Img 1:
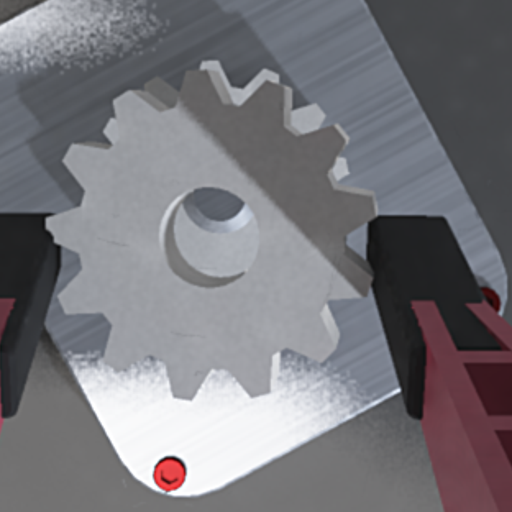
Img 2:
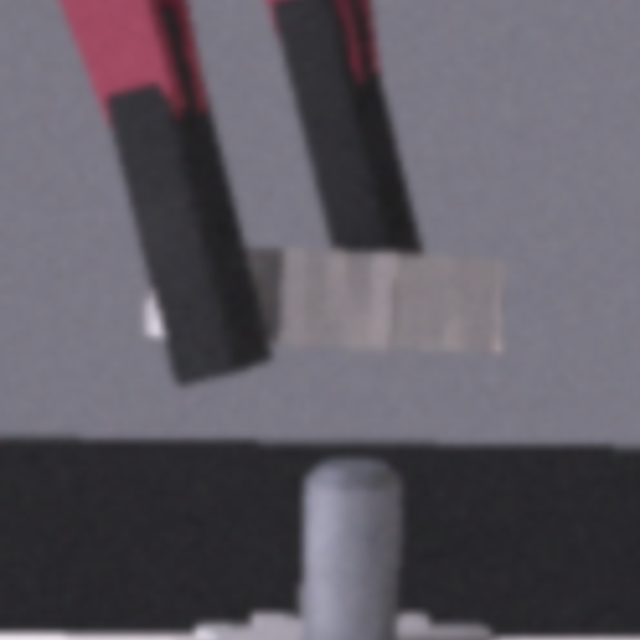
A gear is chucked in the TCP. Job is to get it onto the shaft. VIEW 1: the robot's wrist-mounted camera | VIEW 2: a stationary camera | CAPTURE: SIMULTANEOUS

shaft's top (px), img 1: [220, 195]
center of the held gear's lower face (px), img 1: [221, 229]
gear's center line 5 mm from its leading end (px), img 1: [214, 234]
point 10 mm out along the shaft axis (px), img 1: [220, 198]
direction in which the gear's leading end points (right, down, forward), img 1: [0.12, -0.06, 0.99]
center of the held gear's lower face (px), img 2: [325, 343]
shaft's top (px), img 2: [354, 465]
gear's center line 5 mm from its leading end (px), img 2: [327, 292]
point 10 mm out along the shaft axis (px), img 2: [357, 364]
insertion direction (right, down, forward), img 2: [-0.04, 0.99, 0.12]
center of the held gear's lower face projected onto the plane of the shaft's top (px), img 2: [321, 462]
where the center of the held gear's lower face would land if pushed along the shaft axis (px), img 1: [220, 224]

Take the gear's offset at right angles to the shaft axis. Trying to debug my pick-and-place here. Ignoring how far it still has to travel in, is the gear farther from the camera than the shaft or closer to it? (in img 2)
Farther

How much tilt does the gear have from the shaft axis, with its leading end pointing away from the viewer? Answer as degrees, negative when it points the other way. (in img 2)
-8

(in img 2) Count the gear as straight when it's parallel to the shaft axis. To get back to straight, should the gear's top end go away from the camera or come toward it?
Toward

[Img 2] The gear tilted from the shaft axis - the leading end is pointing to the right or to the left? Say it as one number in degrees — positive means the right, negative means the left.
-1

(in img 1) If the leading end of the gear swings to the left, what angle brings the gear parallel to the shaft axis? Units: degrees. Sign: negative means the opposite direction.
8
